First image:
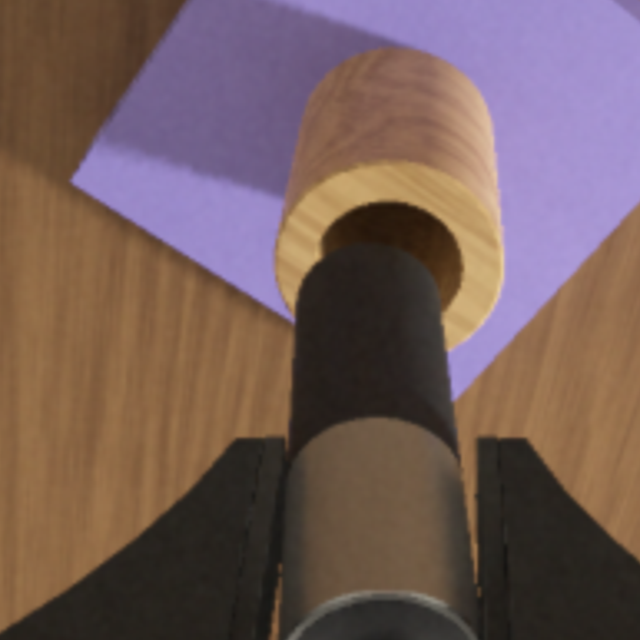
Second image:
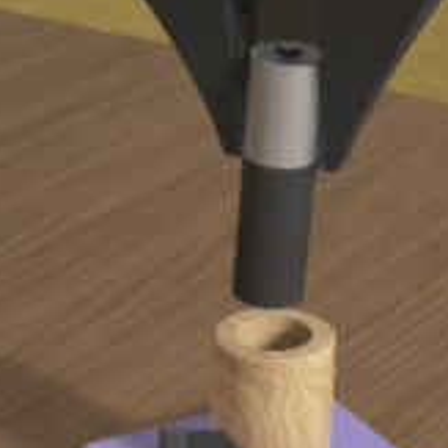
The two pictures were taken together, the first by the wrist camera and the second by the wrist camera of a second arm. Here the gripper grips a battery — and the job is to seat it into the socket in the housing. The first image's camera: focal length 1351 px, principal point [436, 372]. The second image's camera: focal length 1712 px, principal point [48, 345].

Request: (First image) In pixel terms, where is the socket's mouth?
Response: [388, 268]
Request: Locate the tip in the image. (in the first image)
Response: [368, 305]
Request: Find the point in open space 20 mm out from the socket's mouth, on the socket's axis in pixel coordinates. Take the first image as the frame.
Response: [382, 372]
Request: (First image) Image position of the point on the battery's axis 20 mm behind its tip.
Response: [372, 420]
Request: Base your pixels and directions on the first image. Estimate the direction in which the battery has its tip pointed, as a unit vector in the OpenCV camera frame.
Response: [-0.06, -0.54, 0.84]
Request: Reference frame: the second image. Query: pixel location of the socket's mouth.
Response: [274, 333]
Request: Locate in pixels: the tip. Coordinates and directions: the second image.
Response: [267, 294]
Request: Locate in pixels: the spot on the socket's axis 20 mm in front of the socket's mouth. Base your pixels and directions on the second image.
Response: [277, 241]
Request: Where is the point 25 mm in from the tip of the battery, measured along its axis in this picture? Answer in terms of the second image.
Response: [278, 177]
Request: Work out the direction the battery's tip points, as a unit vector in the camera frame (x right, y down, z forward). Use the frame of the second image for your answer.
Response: [-0.02, 0.88, 0.48]
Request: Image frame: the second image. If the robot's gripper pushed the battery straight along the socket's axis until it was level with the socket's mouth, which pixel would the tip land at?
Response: [266, 331]
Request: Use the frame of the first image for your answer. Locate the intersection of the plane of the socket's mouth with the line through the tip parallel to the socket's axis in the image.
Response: [371, 266]
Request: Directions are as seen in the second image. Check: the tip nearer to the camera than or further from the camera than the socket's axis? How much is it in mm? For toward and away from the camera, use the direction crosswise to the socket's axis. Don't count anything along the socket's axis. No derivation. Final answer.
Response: further, 0.9 mm
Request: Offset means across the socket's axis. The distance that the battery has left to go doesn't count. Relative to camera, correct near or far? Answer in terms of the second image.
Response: Near
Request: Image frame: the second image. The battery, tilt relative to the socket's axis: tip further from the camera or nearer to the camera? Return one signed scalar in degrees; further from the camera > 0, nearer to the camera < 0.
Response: 1
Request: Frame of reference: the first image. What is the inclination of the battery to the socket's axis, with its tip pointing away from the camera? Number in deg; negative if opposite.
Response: 0
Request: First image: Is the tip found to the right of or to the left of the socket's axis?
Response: left
